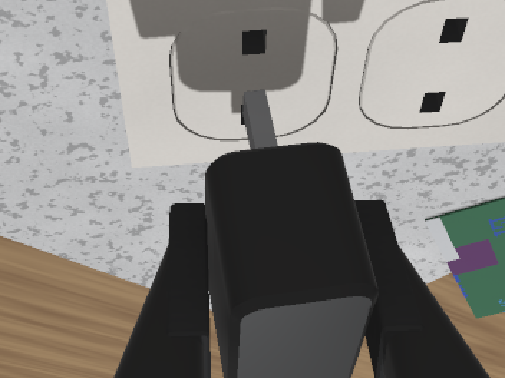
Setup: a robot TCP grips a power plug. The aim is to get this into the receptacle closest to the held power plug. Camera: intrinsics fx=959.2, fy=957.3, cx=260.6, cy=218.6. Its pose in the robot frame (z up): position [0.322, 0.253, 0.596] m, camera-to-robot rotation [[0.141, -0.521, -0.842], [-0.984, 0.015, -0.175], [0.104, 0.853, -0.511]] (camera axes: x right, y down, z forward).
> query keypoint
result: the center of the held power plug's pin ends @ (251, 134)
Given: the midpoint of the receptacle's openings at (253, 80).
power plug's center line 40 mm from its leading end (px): (289, 318)
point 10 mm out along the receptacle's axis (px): (258, 120)
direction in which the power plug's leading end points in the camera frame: [-0.17, -0.84, 0.51]
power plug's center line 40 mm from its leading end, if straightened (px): (274, 320)
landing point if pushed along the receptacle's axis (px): (246, 95)

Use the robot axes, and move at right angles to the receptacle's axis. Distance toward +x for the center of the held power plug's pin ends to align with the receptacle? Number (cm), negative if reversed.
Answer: 0.47

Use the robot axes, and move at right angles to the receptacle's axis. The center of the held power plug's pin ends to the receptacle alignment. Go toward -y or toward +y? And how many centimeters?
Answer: -y, 0.07 cm

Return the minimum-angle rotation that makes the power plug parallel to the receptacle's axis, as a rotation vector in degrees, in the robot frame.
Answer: [-4, -1, 0]

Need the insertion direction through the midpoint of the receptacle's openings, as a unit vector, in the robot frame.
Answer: [0.00, 0.00, -1.00]

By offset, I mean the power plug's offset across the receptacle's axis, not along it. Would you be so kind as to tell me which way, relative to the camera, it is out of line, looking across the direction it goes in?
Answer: Away from the camera

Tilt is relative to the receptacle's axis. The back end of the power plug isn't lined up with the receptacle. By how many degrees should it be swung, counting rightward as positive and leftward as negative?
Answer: -4°
